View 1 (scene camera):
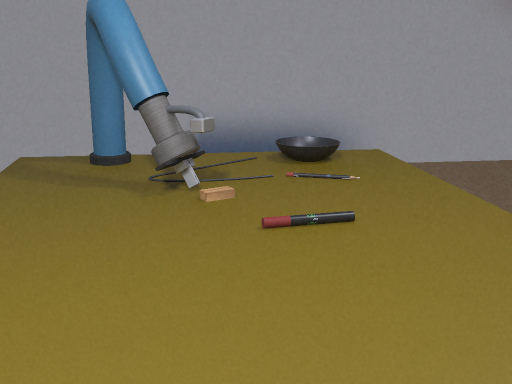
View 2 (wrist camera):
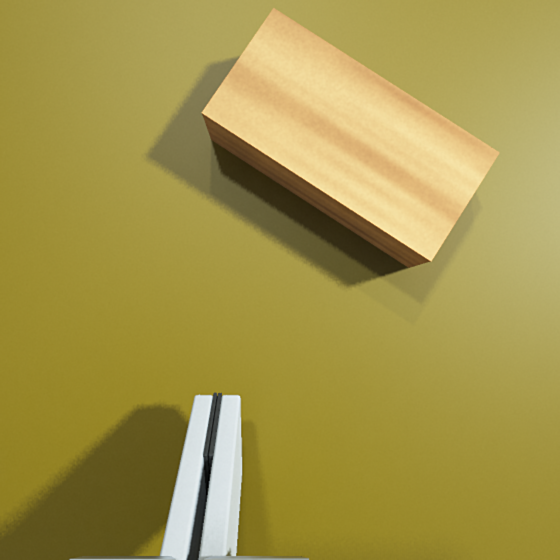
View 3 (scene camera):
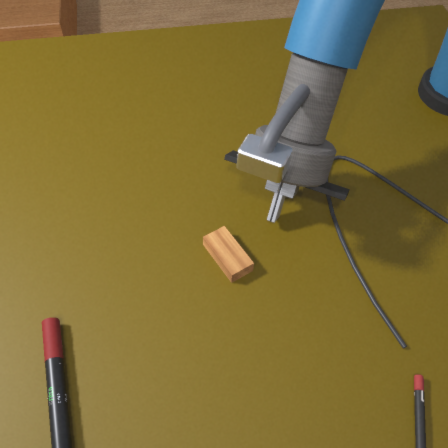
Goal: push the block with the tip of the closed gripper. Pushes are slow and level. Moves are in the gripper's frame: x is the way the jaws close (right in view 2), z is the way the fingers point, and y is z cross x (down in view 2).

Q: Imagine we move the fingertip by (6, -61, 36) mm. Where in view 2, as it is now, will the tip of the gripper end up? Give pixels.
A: (254, 99)

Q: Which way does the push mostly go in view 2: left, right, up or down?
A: up

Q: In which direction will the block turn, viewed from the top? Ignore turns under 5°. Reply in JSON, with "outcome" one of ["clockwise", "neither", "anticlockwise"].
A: {"outcome": "clockwise"}
